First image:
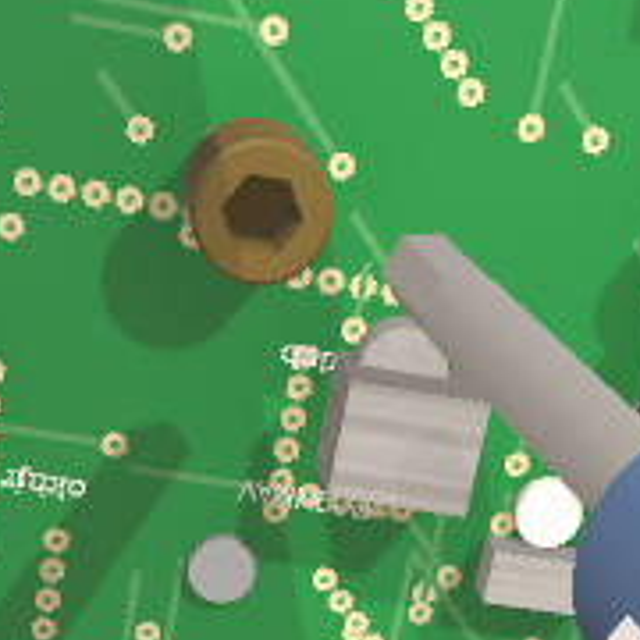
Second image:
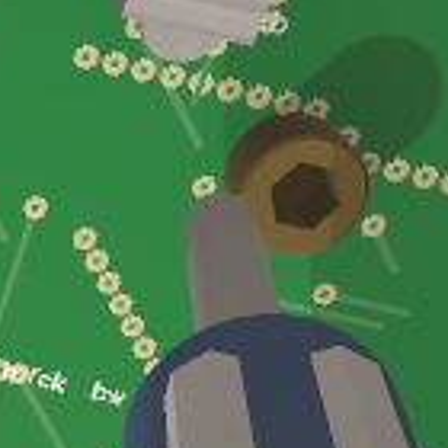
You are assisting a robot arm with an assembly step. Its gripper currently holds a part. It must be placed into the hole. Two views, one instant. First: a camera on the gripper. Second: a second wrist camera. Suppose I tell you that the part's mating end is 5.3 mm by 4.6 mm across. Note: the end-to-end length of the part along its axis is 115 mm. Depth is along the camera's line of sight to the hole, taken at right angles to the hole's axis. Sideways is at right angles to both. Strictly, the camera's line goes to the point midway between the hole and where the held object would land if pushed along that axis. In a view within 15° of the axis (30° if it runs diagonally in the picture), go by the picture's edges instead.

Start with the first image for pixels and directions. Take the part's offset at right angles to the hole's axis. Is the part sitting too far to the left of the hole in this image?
No
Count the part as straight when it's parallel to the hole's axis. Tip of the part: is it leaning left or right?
Left.
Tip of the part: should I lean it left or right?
Right.
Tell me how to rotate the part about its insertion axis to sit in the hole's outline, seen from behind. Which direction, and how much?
Clockwise, 11 degrees
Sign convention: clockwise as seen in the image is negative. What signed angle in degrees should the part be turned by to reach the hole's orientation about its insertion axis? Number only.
-11
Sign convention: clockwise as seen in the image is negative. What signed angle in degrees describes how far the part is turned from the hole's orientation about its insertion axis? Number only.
11
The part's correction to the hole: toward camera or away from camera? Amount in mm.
Toward camera, 5.0 mm.
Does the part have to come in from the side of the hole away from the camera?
Yes
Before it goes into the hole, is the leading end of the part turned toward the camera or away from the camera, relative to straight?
toward
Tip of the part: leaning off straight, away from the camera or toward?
Toward
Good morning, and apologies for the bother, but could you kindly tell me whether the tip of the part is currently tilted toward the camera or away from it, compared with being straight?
Toward
